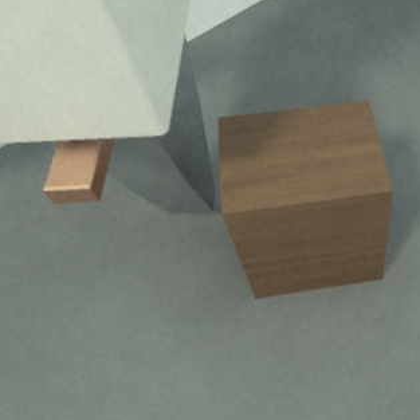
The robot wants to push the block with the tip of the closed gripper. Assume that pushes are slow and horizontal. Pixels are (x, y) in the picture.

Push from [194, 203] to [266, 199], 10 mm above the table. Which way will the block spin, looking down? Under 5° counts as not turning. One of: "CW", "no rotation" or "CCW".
CW
